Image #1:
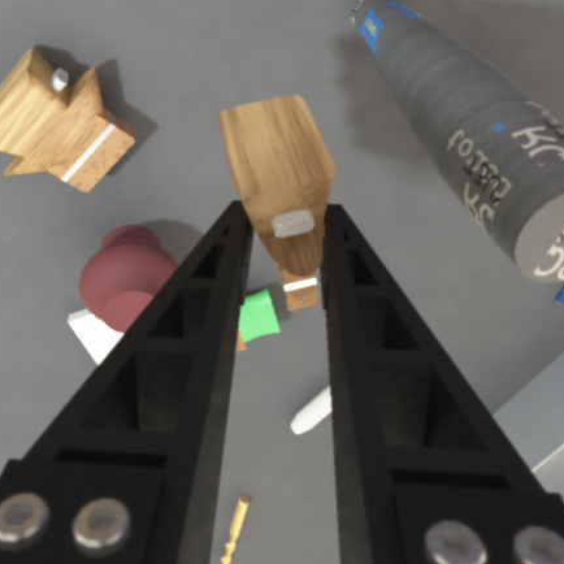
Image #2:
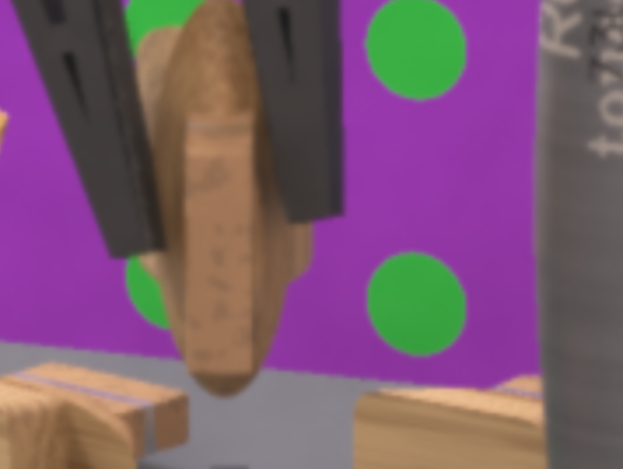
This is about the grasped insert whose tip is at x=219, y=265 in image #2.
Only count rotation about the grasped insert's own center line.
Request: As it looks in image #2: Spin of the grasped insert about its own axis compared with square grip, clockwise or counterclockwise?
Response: clockwise
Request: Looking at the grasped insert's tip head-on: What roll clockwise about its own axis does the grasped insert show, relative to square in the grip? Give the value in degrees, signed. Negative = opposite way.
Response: +14
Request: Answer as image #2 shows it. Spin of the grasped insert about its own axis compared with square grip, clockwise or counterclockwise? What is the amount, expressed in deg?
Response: 14° clockwise
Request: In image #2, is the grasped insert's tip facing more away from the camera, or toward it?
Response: toward
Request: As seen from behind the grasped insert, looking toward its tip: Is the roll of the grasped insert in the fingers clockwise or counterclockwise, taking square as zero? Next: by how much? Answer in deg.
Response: 14° counterclockwise
